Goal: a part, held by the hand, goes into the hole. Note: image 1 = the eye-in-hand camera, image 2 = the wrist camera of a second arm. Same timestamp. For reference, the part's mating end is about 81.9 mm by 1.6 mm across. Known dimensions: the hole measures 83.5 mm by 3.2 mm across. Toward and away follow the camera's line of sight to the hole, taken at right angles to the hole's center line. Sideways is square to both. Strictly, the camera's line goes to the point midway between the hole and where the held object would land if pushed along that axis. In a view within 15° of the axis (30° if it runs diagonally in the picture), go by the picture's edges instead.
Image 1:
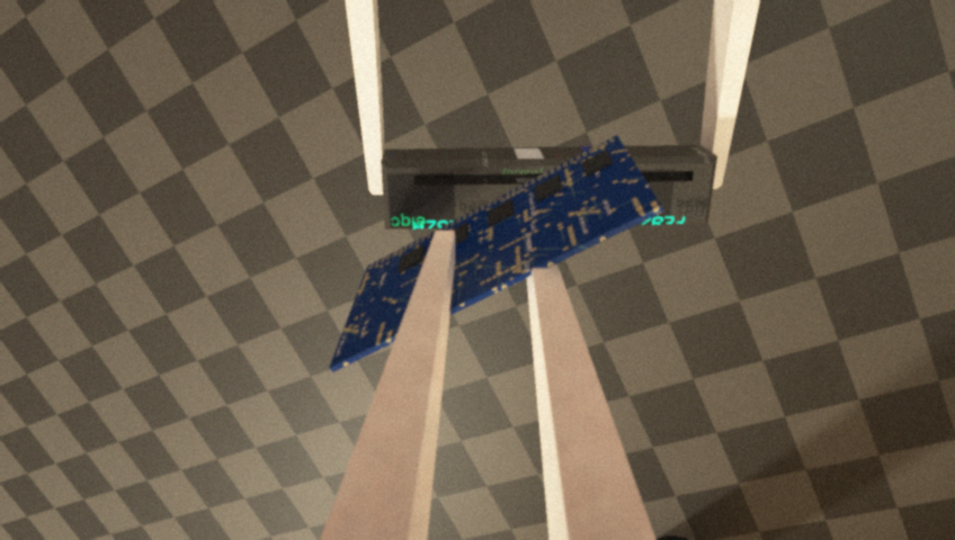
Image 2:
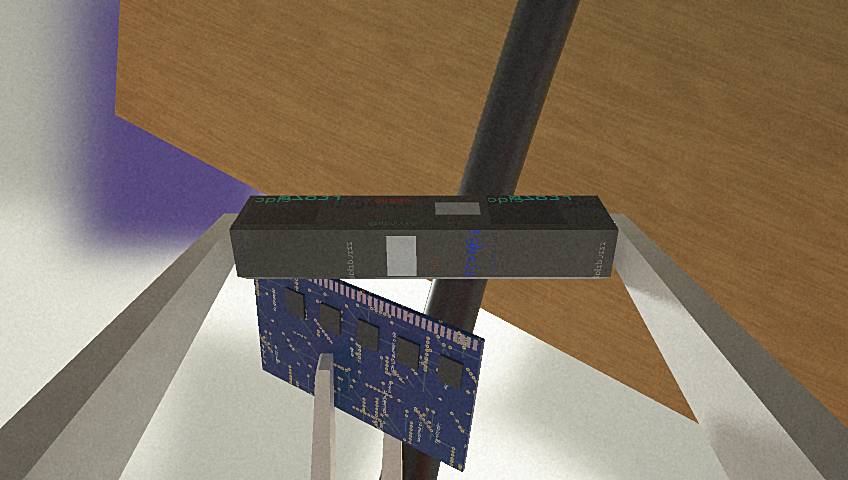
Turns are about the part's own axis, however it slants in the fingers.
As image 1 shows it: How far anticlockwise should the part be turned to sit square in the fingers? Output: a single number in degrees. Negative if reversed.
-30
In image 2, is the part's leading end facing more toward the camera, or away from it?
Toward
